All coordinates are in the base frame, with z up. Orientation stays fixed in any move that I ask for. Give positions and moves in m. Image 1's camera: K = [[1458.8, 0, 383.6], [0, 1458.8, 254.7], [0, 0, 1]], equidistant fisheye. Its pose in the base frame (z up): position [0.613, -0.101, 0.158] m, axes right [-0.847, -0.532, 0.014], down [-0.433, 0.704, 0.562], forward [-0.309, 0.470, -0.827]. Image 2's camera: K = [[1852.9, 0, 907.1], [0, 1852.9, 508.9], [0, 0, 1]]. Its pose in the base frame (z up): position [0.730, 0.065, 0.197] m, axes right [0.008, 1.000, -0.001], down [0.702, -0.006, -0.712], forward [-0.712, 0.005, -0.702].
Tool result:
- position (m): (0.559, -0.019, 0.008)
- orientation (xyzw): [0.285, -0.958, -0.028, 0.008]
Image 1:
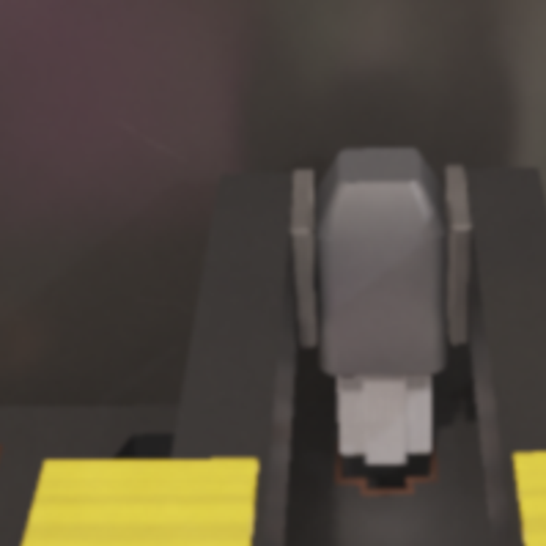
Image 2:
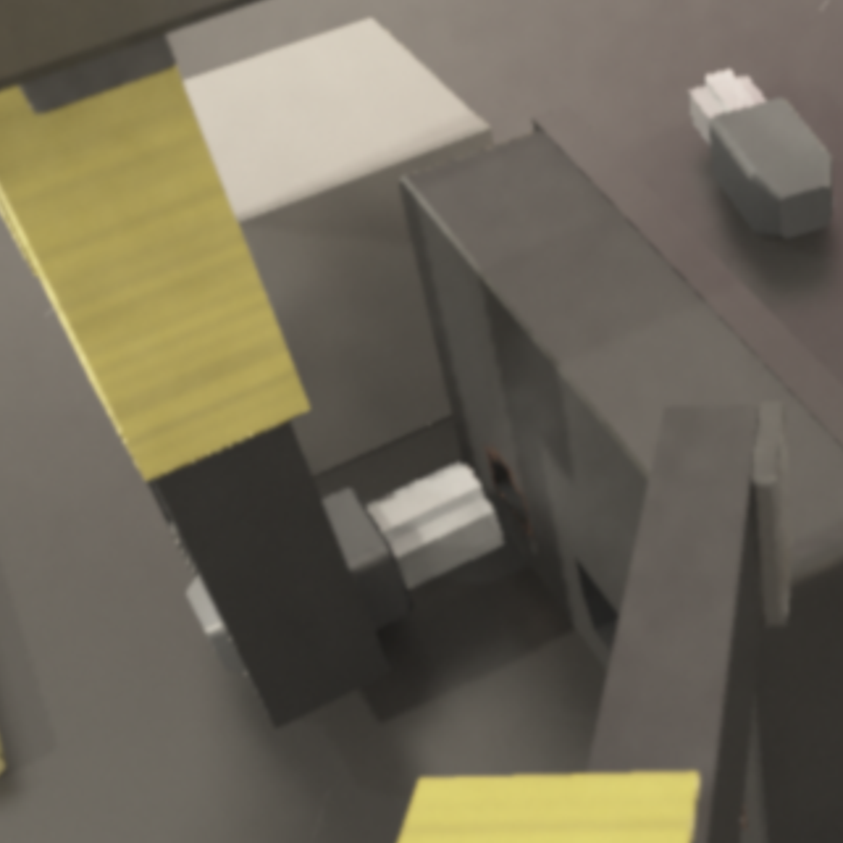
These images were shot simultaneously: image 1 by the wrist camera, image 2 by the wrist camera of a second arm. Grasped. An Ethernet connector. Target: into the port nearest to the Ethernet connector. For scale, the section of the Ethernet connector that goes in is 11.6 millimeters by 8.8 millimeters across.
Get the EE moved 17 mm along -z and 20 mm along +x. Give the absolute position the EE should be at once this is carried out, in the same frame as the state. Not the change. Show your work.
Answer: Now at (0.559, -0.019, 0.008)
Move by (0.020, 0.000, -0.017)
x: 0.559 + 0.020 = 0.579
y: -0.019 + 0.000 = -0.019
z: 0.008 - 0.017 = -0.009
So: (0.579, -0.019, -0.009)
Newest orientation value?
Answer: [0.285, -0.958, -0.028, 0.008]
